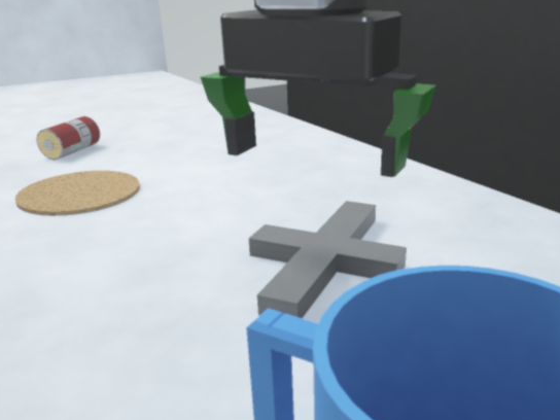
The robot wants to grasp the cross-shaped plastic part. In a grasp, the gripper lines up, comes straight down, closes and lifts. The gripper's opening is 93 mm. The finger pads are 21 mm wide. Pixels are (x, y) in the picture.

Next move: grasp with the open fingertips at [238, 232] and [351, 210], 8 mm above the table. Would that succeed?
No.
